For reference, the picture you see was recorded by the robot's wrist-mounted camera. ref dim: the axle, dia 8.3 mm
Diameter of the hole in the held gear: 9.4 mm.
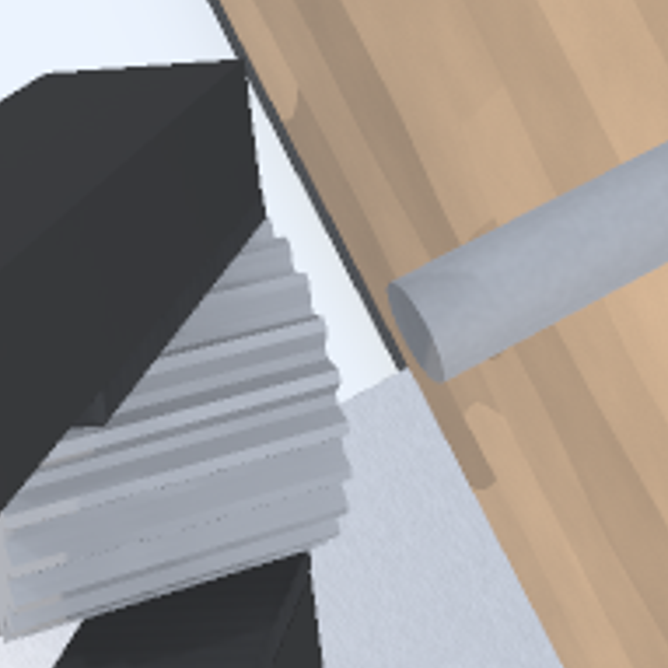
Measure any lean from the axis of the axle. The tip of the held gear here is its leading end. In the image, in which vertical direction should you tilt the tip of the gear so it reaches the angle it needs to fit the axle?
Up
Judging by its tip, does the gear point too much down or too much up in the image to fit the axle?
down
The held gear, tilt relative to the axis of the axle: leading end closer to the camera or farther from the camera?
farther
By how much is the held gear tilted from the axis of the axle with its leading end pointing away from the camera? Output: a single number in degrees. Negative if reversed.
+9
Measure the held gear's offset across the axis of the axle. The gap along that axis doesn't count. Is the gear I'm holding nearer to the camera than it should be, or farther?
It's nearer than it should be.
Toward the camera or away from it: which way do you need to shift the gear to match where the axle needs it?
Away
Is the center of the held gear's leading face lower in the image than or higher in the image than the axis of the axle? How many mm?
higher, 1.8 mm
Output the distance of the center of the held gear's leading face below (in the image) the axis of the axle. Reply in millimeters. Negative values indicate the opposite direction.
-1.8
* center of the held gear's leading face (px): (279, 374)
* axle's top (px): (415, 333)
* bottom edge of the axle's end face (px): (441, 383)
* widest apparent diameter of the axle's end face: 113 px
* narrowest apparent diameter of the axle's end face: 27 px
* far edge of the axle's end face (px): (403, 338)
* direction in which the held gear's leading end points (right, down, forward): [0.88, -0.20, 0.44]
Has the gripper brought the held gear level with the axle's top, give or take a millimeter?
no
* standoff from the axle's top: 10.6 mm
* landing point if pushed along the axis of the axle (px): (409, 307)
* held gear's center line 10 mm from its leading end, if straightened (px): (151, 441)
